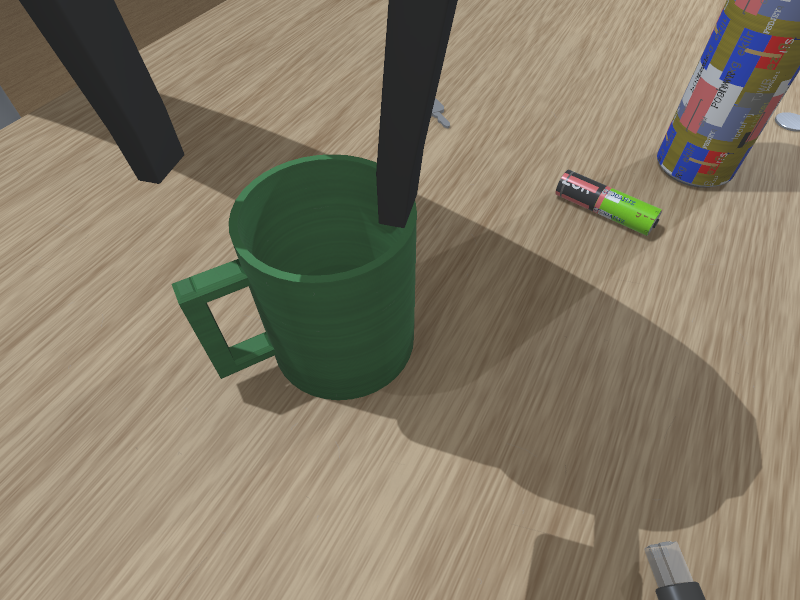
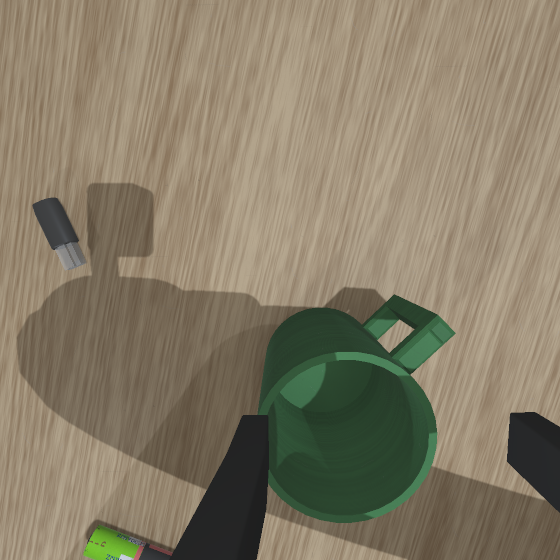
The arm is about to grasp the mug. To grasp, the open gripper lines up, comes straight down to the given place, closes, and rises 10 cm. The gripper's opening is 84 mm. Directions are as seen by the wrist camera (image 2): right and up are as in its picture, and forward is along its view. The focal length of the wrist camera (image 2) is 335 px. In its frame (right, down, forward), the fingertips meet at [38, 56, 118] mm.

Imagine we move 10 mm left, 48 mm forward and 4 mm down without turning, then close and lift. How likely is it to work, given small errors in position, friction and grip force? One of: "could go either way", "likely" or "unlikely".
likely

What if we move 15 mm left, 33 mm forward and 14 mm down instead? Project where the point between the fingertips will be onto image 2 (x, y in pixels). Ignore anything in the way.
[331, 436]

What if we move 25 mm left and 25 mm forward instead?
[311, 411]

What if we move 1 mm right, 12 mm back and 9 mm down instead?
[402, 483]

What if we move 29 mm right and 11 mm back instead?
[491, 456]
